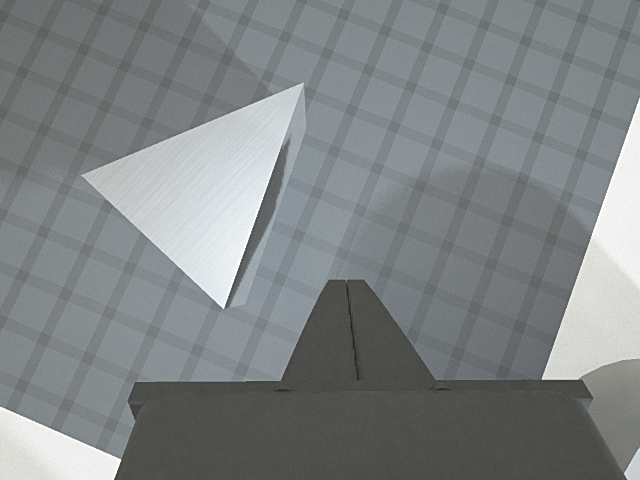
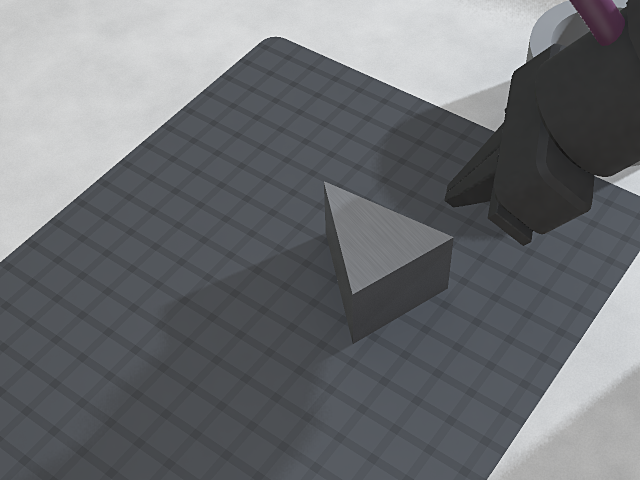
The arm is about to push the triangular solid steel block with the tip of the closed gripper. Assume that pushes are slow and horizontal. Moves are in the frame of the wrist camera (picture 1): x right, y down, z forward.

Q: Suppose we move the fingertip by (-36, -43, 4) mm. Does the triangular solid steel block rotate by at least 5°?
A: Yes
